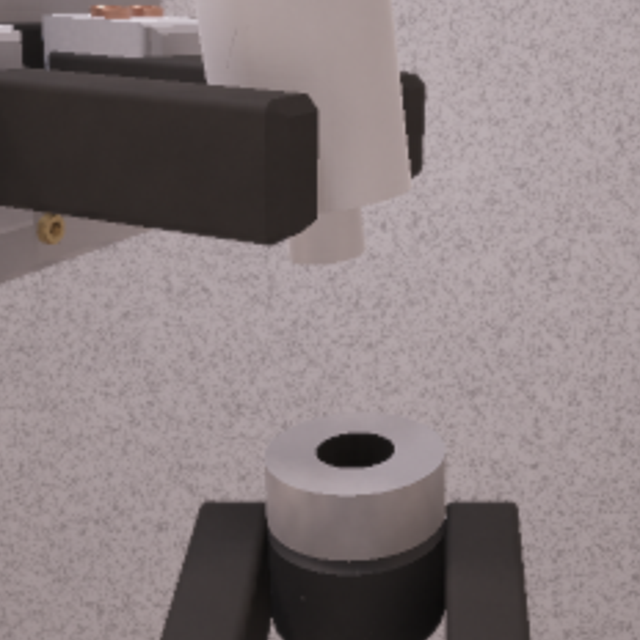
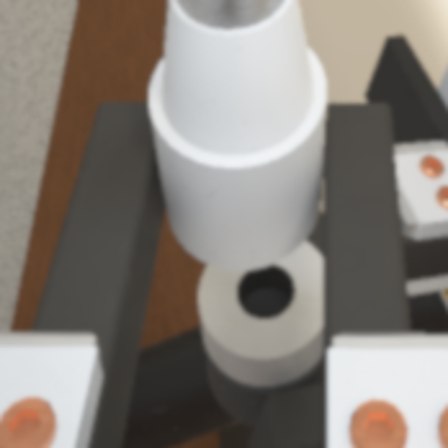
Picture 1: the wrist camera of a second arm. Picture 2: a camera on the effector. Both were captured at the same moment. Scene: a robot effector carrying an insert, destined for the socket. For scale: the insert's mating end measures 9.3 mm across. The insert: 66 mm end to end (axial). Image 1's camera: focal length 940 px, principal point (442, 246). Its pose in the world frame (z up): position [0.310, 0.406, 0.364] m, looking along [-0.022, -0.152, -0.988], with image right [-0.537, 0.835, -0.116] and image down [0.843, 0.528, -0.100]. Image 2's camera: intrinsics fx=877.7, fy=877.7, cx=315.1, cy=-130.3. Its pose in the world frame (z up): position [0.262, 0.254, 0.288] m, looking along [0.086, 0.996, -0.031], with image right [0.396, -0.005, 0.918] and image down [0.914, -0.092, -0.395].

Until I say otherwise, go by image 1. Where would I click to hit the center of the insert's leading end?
(328, 255)

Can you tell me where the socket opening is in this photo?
(355, 449)

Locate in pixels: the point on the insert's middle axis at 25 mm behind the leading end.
(299, 44)

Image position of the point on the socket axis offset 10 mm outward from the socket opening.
(353, 374)

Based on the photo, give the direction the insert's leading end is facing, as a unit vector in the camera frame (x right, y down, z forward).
[0.10, 0.97, 0.24]

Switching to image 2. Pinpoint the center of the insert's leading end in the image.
(245, 221)

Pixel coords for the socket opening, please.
(266, 290)

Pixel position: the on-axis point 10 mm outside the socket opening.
(263, 254)

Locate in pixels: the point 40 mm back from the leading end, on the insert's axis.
(235, 44)

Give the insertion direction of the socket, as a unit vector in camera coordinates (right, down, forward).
[0.00, 0.83, 0.55]

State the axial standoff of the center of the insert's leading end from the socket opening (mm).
24.1 mm

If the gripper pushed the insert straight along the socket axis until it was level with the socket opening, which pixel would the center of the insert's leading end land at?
(253, 313)

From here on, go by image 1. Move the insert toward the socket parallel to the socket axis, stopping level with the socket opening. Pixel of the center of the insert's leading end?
(333, 438)

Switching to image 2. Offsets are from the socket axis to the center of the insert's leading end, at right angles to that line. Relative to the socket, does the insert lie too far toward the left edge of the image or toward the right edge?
It lies too far toward the left edge.

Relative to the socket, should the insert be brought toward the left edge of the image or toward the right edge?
It should be brought toward the right edge.

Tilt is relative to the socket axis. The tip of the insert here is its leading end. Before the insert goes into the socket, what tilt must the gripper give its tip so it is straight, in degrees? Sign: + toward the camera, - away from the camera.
+6°

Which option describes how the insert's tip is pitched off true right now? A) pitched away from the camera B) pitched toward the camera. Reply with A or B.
A

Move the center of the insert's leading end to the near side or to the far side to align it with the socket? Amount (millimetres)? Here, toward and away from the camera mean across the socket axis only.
Far side, 3.6 mm

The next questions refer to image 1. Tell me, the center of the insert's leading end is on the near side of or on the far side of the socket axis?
Far side
